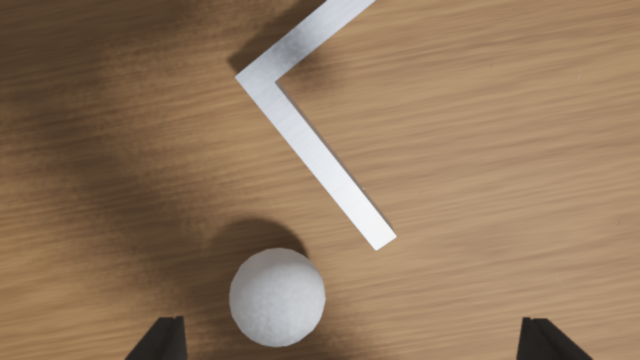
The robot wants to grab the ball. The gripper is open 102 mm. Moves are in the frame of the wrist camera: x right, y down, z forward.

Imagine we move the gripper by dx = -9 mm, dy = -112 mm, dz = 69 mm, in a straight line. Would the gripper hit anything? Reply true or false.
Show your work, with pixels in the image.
Path of the gripper's tip: (352, 337) to (321, 39)
Height above the table: 150 mm to 50 mm
Nothing is in the way.
Answer: false

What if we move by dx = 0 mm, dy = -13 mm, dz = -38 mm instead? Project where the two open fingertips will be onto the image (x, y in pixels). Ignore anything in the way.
(137, 336) and (591, 337)

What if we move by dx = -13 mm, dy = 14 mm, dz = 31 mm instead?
(176, 345) and (449, 346)

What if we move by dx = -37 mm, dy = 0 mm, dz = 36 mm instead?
(117, 305) and (382, 305)

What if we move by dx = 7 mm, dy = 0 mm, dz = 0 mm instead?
(208, 336) and (541, 337)
